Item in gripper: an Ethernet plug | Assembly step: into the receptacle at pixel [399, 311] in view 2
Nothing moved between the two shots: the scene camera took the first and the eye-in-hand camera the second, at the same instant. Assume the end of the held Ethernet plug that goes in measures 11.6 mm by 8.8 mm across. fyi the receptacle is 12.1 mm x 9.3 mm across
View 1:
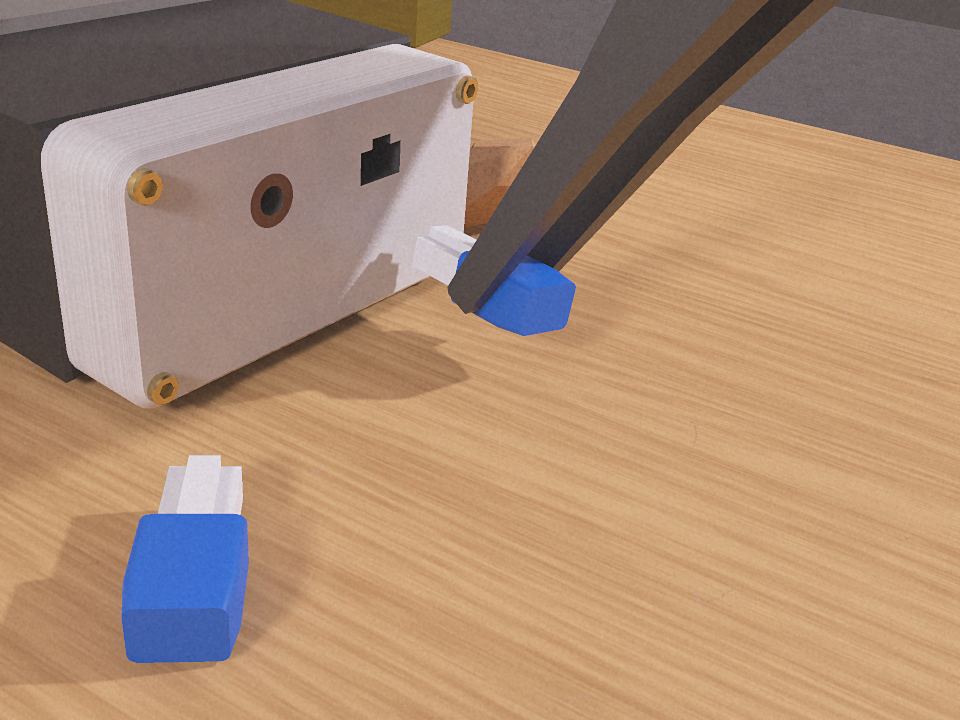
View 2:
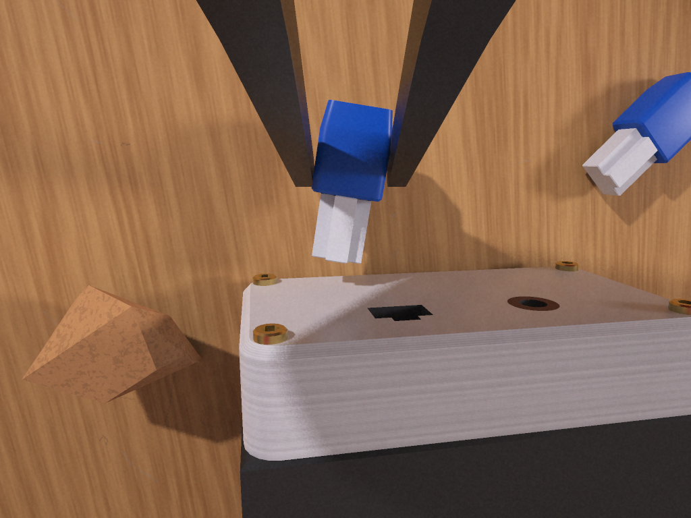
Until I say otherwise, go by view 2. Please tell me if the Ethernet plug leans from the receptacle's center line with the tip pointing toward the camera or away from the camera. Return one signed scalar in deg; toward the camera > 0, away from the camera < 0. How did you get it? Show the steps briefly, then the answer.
If it were straight, the Ethernet plug would be seen about 78° from end-on
It's seen about 79° from end-on
Its tail end leans 79 - 78 = 1° away from the camera, so its tip points toward the camera
So: 1

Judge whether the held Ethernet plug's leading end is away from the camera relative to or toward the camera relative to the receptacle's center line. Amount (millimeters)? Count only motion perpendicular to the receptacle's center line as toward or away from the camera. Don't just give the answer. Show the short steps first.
View 2: tip at (336, 257), receptacle at (399, 311)
View 1: tip at (433, 249), receptacle at (380, 162)
Let g be the gap along the axis, d the offset away from view 2's camera, and s the offset to the right in view 2
s ≈ -14.0 mm
In view 2 it looks 12.2 mm out along the axis: 0.95 g + 0.31 d + 0.02 s = 12.2
In view 1 it looks 13.6 mm across the axis (down is positive): 0.97 d + 0.24 s = 13.6
Solving: g = 7.4 mm, d = 17.5 mm
So: away, 17.5 mm

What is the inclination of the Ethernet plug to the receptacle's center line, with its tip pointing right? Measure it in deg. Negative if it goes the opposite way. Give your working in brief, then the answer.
Tip at (336, 257)
30 mm back along its center line: (356, 129)
If it were straight, that would be at (336, 128)
The difference has a component of 20.3 px right
At about 4.4 px/mm, that's 20.3 / 4.4 = 4.6 mm
Its tail end leans asin(4.6 / 30) = 9° that way, so its tip points left
So: -9

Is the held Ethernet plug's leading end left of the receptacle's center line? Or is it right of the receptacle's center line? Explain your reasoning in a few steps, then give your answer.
Tip at (336, 257), receptacle at (399, 311)
Gap along the axis ≈ 7.6 mm
Pushed straight in, it lands at (336, 288)
Its miss has a component of 62.6 px left
Scale that way ≈ 4.46 px/mm
Offset = 62.6 / 4.46 = 14.0 mm
So: left

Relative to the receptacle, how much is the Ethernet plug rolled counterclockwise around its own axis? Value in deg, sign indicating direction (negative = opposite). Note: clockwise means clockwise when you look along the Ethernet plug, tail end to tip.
-11
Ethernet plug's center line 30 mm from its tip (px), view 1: (530, 300)
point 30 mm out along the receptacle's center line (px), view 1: (495, 205)
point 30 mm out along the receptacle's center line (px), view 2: (403, 162)
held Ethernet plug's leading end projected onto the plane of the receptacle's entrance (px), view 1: (407, 238)
